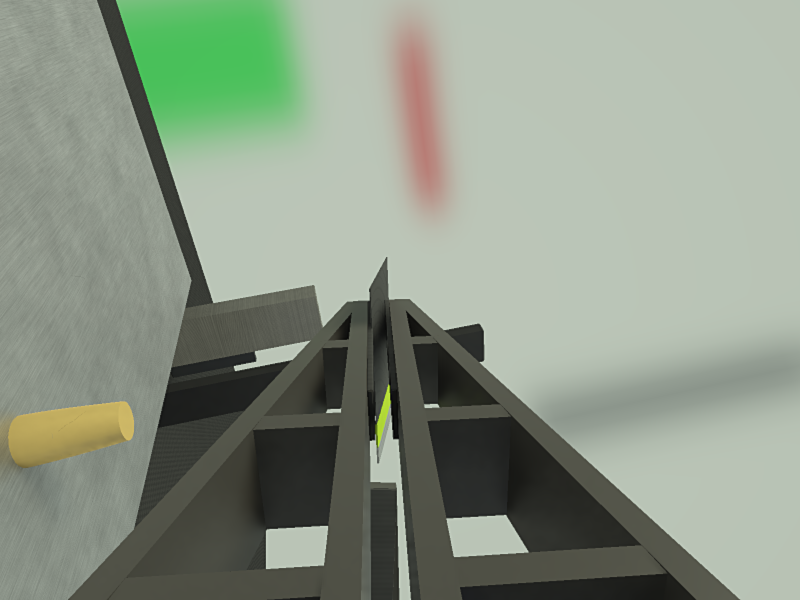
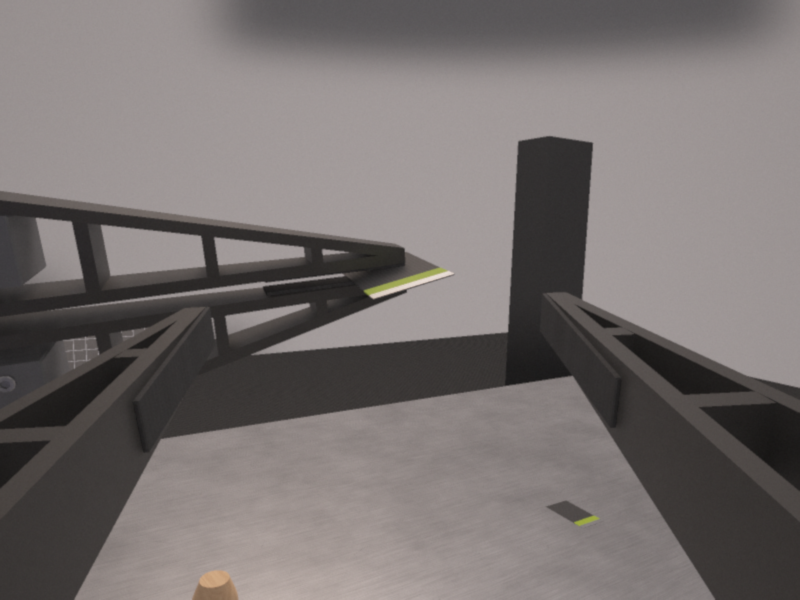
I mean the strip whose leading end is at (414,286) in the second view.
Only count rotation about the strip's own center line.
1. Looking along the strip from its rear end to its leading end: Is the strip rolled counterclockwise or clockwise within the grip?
clockwise
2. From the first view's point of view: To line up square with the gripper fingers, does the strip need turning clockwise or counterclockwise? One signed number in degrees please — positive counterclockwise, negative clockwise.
10
